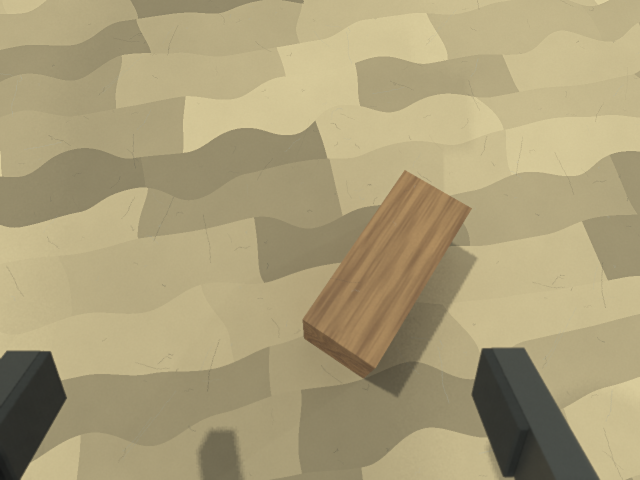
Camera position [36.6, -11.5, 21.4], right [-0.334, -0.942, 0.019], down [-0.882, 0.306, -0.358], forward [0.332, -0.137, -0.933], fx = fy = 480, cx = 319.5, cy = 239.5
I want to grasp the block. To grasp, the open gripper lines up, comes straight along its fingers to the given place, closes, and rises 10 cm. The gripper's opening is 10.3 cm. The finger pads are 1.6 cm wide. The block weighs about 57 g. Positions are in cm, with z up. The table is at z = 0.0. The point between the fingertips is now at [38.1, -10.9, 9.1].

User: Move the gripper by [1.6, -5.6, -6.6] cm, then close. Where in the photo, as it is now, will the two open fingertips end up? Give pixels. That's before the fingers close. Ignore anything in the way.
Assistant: [274, 304] and [528, 303]

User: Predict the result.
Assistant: It's held firmly, and lifts cleanly.
